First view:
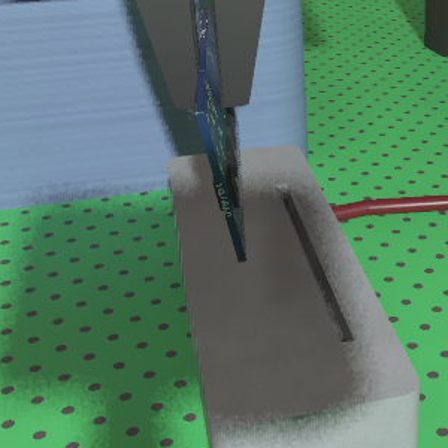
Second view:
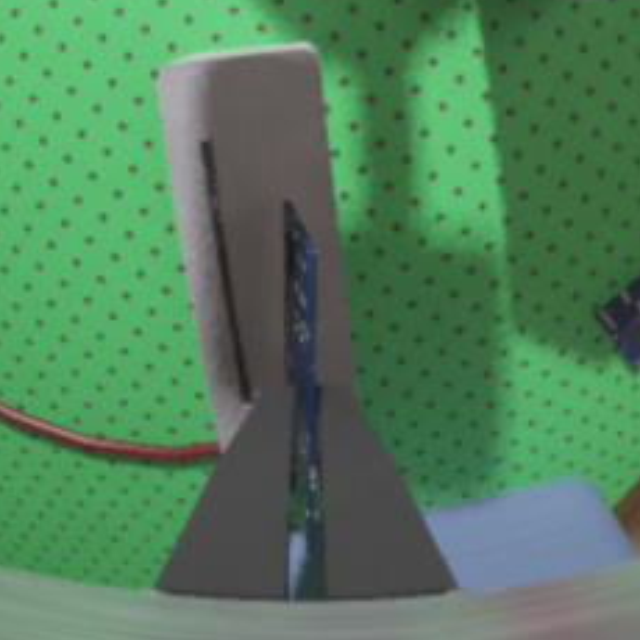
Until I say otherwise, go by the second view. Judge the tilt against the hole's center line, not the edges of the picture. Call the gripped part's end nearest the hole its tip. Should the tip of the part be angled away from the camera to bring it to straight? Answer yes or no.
no
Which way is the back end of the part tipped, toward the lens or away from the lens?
Toward the lens
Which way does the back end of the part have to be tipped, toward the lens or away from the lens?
Away from the lens
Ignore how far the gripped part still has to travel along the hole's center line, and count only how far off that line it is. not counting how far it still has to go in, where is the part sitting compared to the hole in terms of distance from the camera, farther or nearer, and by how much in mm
farther, 6.8 mm
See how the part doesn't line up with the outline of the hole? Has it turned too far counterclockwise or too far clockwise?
clockwise
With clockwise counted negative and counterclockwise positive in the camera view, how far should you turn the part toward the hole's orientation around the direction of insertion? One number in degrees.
+7°
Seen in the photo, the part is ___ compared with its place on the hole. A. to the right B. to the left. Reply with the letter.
A
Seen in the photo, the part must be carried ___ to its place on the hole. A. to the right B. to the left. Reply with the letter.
B
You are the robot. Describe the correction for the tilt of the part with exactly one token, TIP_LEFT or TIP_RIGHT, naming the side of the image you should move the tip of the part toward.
TIP_RIGHT
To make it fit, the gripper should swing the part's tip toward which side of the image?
Right
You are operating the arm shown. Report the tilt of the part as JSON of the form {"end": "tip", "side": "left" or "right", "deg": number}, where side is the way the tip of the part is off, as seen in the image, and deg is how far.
{"end": "tip", "side": "left", "deg": 9}
